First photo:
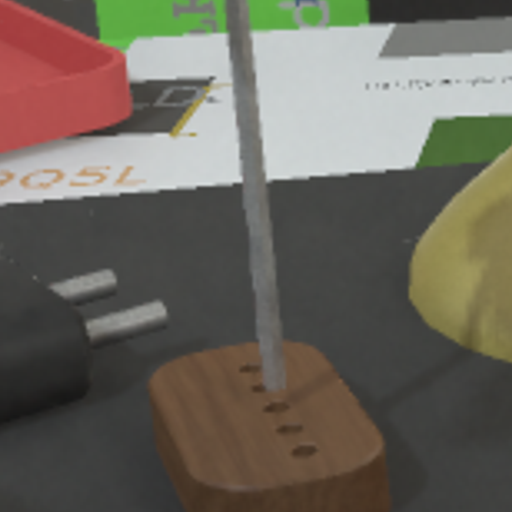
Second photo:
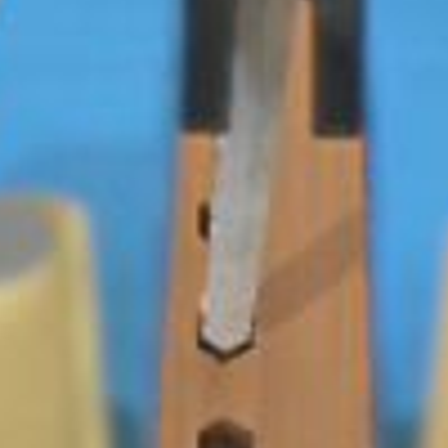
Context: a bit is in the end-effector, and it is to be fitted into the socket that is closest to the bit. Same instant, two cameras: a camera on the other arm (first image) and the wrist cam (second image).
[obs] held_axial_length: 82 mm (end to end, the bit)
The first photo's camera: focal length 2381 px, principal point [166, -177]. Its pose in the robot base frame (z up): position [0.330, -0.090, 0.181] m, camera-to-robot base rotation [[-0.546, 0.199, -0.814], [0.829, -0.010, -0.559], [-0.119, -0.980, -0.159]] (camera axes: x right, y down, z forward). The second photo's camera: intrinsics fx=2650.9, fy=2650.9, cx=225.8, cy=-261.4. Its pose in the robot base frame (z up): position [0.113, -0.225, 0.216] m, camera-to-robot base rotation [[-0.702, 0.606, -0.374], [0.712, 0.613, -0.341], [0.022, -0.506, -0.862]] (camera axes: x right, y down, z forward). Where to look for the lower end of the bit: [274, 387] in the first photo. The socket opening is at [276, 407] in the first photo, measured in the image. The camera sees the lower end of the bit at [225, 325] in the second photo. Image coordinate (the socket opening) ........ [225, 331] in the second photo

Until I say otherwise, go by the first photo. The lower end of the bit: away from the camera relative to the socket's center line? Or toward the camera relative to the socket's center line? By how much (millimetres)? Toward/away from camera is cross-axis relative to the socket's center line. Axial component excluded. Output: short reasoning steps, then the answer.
The first photo: leading end at [274, 387], socket at [276, 407]
The second photo: leading end at [225, 325], socket at [225, 331]
Let g be the gap along the axis, d the offset away from the first photo's camera, and s the offset to the right in the first photo
s ≈ 0.1 mm
In the first photo it looks 2.7 mm out along the axis: 0.92 g + 0.39 d = 2.7
In the second photo it looks 0.3 mm out along the axis: 0.31 g + 0.94 d - 0.12 s = 0.3
Solving: g = 3.2 mm, d = -0.7 mm
So: toward, 0.7 mm

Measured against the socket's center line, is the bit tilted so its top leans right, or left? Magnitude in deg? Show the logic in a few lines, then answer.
Leading end at [274, 387]
50 mm back along its center line: [239, 34]
If it were straight, that would be at [232, 33]
The difference has a component of 6.3 px right
At about 7.52 px/mm, that's 6.3 / 7.52 = 0.8 mm
Its top leans asin(0.8 / 50) = 1° that way, so its leading end points left
So: right, 1°

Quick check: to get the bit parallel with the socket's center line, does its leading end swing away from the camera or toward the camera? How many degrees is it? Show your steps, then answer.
Leading end at [274, 387]
50 mm back along its center line: [239, 34]
If it were straight, that would be at [232, 33]
The difference has a component of 2.0 px toward the camera
At about 1.87 px/mm, that's 2.0 / 1.87 = 1.1 mm
Its top leans asin(1.1 / 50) = 1° that way, so its leading end points away from the camera
So: toward, 1°

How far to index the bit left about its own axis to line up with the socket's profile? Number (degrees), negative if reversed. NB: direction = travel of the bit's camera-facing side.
-2
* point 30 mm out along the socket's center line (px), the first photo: [251, 198]
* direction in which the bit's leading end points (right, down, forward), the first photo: [0.10, 0.98, 0.18]
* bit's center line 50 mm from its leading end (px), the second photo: [262, 14]
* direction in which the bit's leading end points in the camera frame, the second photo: [-0.03, 0.49, 0.87]
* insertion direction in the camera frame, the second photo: [-0.02, 0.51, 0.86]
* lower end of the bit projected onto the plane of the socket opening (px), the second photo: [224, 341]
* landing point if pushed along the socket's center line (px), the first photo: [277, 409]
